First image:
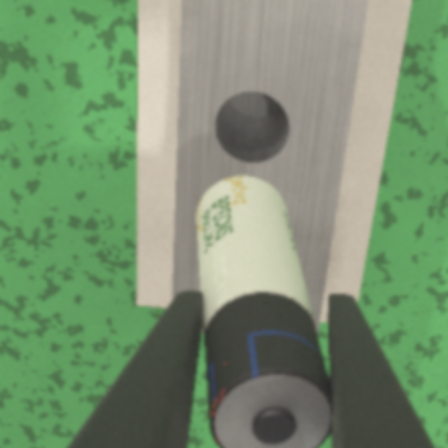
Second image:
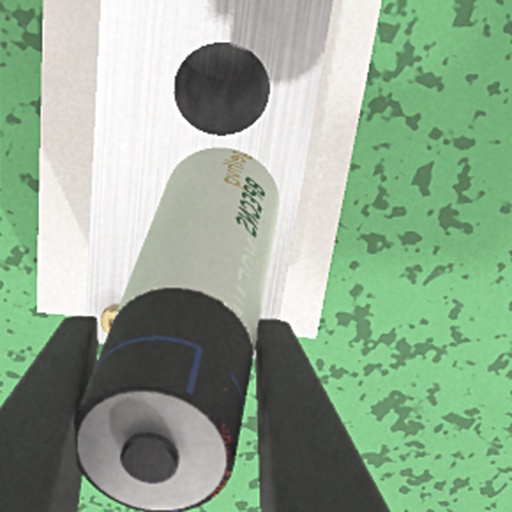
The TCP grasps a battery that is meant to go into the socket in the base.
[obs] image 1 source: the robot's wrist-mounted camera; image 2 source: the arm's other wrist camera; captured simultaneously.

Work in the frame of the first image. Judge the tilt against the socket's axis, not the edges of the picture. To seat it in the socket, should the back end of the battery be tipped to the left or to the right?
left
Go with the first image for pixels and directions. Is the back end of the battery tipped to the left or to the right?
right
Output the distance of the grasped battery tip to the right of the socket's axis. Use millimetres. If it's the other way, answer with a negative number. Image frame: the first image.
0.0
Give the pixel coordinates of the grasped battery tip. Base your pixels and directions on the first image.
(241,216)
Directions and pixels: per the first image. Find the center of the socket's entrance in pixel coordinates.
(252,128)
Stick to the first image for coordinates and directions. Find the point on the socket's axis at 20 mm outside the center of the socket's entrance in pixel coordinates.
(247,169)
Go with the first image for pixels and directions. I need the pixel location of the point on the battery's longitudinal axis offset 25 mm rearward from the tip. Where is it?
(254,300)
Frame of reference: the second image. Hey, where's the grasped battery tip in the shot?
(222,200)
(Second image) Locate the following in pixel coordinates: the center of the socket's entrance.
(221,90)
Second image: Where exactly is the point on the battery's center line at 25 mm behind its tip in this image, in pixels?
(193,303)
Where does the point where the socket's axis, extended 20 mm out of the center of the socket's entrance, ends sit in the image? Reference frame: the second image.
(222,141)
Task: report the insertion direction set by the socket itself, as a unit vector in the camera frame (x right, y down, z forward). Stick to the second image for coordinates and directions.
[0.00, -0.56, 0.83]
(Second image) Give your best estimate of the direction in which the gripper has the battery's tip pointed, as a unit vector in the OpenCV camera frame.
[0.13, -0.55, 0.82]
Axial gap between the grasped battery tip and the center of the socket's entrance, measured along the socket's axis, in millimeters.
38.5 mm
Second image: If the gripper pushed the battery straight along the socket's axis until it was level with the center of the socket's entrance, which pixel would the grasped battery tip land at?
(221,90)
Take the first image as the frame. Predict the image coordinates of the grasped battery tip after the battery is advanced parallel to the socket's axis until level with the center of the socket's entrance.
(252,127)
